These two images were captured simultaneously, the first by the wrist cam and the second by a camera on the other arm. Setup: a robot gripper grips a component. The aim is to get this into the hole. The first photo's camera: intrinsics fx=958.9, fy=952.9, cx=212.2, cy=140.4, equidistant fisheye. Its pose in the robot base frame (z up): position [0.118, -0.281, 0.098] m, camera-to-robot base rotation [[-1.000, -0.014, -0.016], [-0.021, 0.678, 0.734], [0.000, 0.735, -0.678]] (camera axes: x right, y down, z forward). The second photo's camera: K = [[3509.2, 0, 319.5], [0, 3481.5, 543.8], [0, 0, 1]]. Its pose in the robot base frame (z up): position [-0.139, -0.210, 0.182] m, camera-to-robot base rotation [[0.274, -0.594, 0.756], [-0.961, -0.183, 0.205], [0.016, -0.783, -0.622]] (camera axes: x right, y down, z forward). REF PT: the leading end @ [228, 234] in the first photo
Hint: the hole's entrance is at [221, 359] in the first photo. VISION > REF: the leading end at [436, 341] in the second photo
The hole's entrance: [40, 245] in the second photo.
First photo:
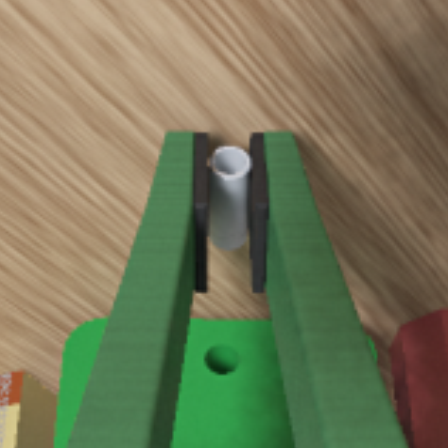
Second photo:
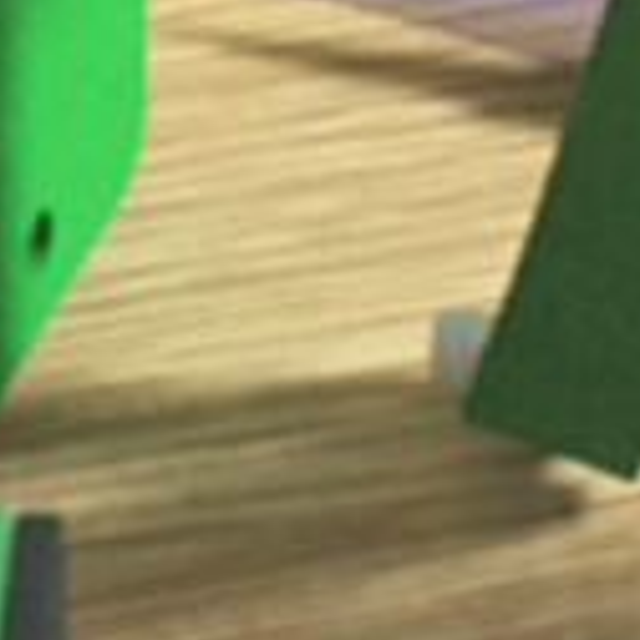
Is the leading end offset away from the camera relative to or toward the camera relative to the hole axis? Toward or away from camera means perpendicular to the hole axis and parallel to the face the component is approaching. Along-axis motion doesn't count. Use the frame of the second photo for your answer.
Away
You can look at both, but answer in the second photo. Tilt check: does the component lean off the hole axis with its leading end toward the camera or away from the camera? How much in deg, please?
Away, 0.2 degrees
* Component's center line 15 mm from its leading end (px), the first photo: [229, 179]
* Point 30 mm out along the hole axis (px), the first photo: [227, 274]
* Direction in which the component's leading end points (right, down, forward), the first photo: [0.00, 0.65, 0.76]
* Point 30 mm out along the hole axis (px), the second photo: [356, 300]
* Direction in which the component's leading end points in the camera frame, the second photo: [-0.97, -0.14, 0.21]
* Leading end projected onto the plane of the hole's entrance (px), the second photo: [41, 272]
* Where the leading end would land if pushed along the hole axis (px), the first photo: [221, 346]
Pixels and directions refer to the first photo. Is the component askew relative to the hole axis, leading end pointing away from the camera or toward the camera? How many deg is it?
Away, 2.1 degrees
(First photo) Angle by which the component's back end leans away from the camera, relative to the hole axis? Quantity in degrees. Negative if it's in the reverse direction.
-2.1
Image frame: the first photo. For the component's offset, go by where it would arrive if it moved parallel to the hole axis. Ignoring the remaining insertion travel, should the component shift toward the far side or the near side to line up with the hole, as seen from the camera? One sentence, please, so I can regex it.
It should shift toward the near side.
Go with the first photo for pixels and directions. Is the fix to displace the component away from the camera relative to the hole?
No
